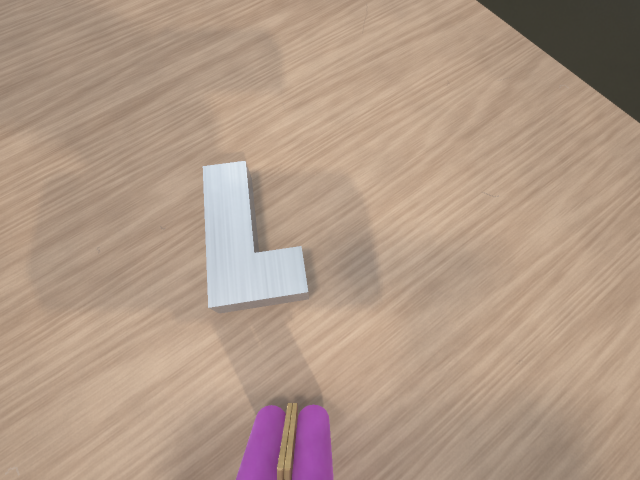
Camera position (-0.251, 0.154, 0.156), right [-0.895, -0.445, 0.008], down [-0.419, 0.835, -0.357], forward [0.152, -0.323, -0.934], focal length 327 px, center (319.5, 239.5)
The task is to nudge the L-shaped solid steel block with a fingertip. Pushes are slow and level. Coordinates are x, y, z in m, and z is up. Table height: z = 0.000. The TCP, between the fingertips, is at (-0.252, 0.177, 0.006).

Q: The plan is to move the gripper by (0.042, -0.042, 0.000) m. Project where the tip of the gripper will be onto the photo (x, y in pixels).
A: (256, 283)

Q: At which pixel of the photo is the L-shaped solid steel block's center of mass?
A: (244, 244)

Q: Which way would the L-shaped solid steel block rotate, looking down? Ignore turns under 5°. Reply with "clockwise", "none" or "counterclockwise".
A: none
